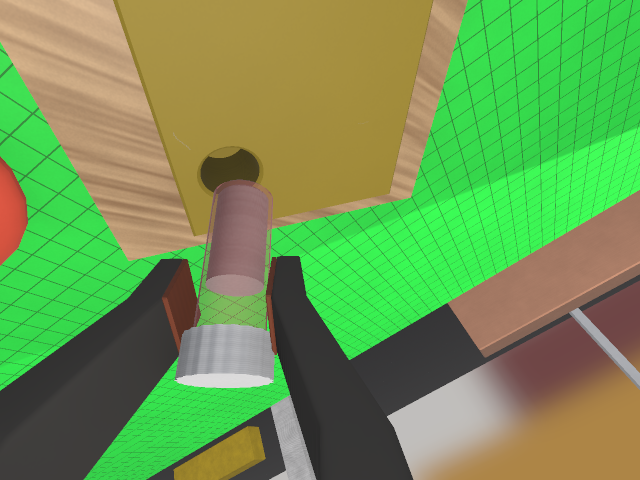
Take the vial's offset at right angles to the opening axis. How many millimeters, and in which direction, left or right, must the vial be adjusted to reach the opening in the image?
1.9 mm, left

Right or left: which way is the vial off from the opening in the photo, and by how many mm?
Right, 1.9 mm

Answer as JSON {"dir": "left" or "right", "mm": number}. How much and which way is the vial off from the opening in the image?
{"dir": "right", "mm": 1.9}

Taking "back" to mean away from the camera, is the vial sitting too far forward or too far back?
too far back

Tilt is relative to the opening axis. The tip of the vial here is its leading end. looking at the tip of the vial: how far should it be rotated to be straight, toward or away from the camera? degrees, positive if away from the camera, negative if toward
+11°

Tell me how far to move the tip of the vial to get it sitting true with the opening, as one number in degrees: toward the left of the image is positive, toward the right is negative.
18°

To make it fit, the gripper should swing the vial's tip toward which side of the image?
Left

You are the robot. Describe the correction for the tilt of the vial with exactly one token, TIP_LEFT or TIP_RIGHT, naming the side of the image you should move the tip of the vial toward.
TIP_LEFT
